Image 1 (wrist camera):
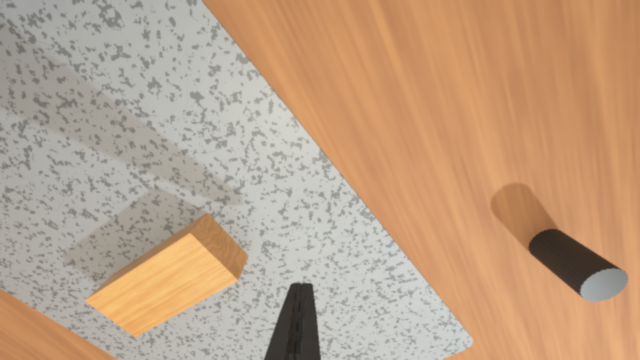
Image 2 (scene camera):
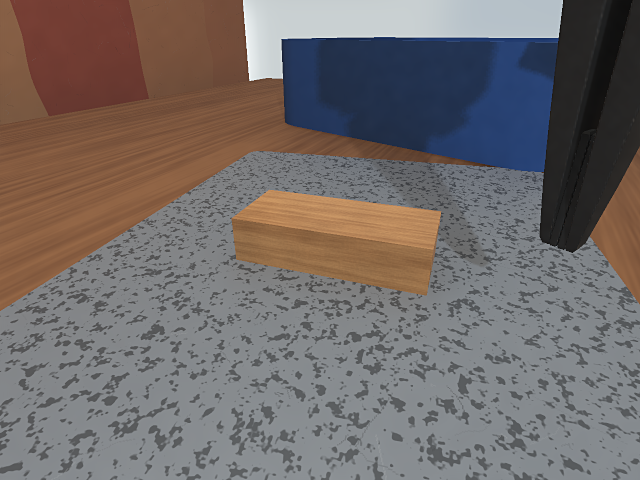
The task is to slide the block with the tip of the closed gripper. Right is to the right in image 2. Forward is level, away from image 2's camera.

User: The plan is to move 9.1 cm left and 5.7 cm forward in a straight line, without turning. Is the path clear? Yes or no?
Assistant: Yes
